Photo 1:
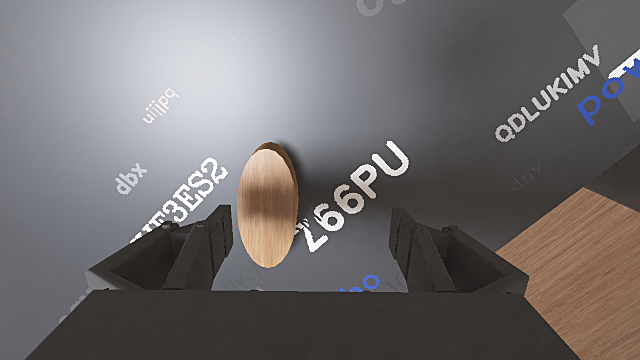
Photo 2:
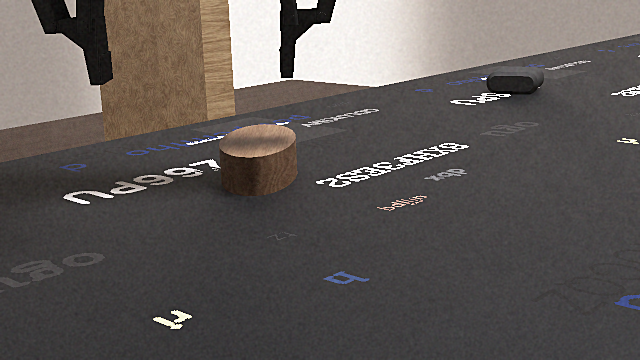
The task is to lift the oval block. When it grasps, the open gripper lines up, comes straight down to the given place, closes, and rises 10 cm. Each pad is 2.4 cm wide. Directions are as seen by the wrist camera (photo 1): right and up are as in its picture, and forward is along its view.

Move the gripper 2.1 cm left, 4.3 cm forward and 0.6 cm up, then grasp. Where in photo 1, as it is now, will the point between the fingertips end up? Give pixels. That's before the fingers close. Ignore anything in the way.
(282, 208)

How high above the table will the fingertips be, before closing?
1.0 cm

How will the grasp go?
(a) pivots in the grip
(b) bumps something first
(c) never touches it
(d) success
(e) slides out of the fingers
d

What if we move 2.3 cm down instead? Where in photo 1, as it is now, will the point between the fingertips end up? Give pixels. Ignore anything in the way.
(311, 268)

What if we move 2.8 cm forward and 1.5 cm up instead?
(312, 196)
